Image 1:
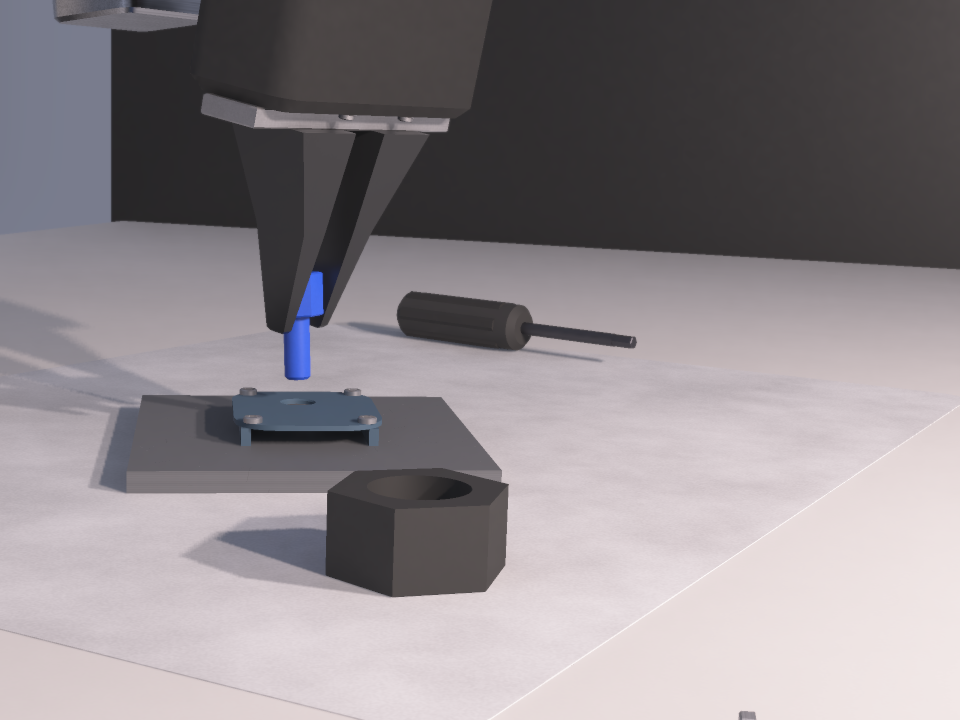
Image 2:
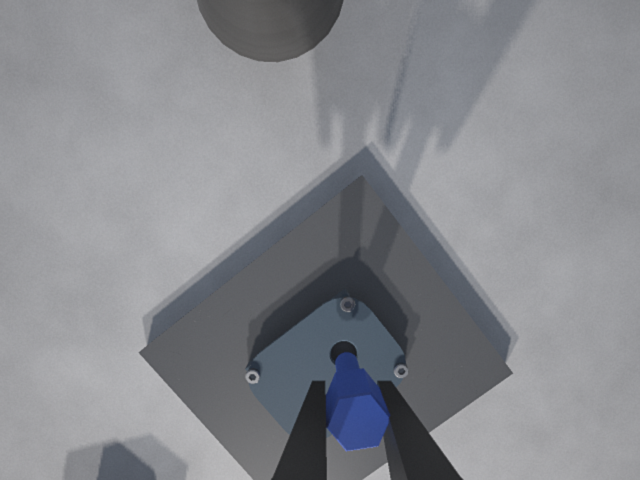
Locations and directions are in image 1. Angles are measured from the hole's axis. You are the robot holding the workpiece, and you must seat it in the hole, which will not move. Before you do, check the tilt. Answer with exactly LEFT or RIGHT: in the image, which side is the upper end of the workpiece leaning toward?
LEFT
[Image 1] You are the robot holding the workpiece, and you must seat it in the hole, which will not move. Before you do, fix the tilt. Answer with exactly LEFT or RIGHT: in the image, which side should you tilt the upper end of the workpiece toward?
RIGHT
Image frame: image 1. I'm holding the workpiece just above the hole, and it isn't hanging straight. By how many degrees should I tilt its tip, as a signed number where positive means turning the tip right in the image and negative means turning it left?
-2°
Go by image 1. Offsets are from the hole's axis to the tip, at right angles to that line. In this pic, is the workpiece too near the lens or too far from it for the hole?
Too far
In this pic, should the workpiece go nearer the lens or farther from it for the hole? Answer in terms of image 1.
Nearer
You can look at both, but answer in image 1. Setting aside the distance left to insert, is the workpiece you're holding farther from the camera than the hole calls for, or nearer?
Farther
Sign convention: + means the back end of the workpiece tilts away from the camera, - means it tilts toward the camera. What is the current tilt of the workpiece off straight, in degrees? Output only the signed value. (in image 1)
+3
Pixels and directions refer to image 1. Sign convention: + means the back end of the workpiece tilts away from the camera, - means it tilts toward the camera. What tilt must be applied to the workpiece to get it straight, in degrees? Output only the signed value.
-3
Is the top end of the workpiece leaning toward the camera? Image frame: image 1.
No
